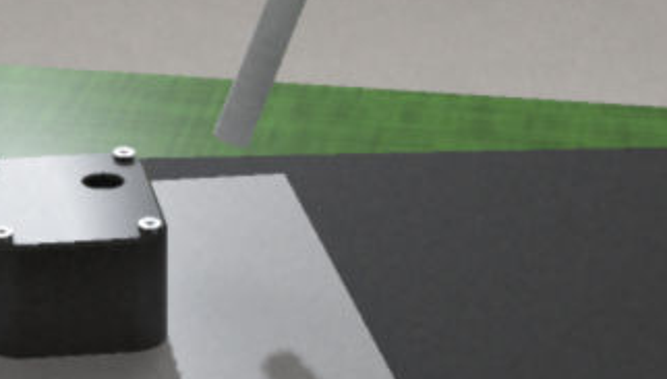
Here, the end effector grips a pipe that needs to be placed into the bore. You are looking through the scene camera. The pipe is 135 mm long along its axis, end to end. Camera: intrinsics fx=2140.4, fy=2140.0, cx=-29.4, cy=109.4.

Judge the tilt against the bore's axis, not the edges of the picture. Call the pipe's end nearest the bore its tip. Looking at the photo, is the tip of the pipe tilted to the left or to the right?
To the left.
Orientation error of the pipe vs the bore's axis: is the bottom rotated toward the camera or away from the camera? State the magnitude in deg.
Toward, 4°
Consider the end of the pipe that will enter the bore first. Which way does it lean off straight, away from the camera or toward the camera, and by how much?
Toward the camera, 4°
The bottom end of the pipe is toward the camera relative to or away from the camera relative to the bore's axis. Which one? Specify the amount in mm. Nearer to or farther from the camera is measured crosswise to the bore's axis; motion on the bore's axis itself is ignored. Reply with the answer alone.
Away, 22.8 mm
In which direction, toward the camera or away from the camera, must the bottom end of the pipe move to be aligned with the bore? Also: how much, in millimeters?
Toward, 22.8 mm
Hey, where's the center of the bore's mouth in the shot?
(102, 181)
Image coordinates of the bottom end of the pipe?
(231, 139)
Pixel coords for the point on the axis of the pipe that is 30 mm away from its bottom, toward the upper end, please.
(268, 43)
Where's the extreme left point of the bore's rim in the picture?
(83, 180)
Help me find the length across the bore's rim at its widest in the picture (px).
39 px
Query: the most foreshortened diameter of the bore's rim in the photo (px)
15 px
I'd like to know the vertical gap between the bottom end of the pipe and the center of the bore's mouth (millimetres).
3.4 mm
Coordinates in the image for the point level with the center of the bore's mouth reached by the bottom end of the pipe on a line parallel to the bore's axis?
(230, 150)
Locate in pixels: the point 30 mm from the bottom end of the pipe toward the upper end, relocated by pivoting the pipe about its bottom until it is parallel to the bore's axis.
(232, 39)
